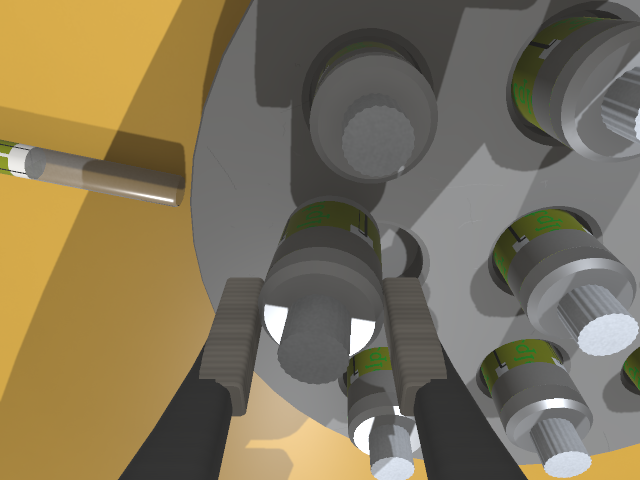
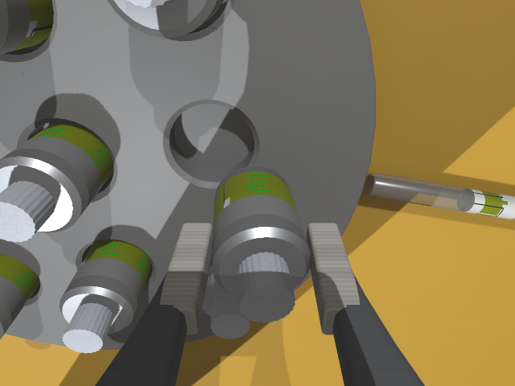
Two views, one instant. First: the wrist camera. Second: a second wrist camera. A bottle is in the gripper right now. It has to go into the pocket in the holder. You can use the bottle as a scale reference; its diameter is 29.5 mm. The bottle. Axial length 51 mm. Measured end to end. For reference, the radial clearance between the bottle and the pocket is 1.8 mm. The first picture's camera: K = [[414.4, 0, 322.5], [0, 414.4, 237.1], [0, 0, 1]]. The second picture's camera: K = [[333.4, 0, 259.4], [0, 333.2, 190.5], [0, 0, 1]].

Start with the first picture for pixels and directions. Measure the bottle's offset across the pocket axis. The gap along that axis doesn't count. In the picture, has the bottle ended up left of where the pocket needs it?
Yes
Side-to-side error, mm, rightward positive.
-13.8 mm
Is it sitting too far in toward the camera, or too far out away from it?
Too far in toward the camera
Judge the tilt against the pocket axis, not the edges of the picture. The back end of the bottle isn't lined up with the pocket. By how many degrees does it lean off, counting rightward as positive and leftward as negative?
-3°
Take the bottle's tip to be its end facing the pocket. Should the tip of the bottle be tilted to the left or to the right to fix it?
The tip should be tilted to the left.
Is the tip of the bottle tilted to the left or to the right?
The tip is tilted to the right.
